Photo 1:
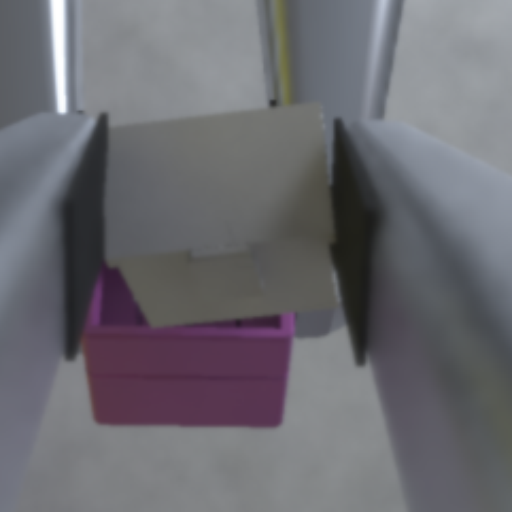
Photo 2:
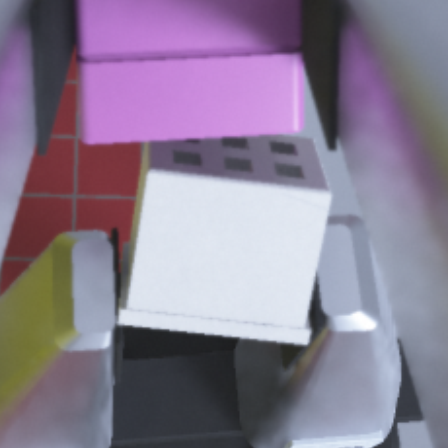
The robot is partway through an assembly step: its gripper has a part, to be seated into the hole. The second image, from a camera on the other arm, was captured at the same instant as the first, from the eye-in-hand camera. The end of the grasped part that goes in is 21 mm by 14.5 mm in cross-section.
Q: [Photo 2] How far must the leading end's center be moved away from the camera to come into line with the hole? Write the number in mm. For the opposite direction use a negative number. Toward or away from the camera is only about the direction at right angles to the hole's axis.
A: -2.3

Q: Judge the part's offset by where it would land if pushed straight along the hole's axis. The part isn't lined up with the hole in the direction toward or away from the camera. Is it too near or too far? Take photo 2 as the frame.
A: Too far
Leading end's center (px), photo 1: [241, 259]

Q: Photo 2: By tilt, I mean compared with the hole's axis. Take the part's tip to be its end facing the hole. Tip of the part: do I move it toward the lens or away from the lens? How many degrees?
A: Away from the lens, 8°

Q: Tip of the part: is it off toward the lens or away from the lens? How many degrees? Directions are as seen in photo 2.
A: Toward the lens, 8°
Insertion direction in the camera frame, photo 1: [-0.04, 0.60, 0.80]
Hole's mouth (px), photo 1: [189, 270]

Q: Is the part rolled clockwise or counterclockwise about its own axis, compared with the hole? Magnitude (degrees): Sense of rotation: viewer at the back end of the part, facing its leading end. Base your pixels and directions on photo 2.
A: 3° counterclockwise

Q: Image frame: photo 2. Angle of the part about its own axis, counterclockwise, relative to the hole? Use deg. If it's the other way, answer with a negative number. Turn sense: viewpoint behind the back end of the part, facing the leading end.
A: 3

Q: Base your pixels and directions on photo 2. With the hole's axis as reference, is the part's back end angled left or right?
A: Left

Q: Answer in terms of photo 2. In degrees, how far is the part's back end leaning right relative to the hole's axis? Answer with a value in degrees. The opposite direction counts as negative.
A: -10
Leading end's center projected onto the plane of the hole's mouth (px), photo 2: [235, 110]

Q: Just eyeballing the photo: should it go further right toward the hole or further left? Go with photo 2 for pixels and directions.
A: It should go further left.

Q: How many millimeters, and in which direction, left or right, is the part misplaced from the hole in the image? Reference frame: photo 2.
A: 5.8 mm, right
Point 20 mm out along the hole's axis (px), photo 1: [187, 168]
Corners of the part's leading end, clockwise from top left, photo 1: [149, 213], [327, 192], [339, 308], [152, 328]
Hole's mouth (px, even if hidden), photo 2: [186, 116]
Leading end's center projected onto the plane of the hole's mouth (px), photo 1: [240, 283]

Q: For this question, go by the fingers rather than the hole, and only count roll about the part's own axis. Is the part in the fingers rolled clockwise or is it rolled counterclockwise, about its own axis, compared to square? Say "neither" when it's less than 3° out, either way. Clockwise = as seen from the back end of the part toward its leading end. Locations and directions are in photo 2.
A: Counterclockwise
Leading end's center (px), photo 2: [236, 153]
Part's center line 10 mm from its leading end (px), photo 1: [229, 221]
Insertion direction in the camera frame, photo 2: [-0.02, -0.99, -0.14]
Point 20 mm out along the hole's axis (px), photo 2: [189, 280]
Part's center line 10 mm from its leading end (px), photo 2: [223, 227]
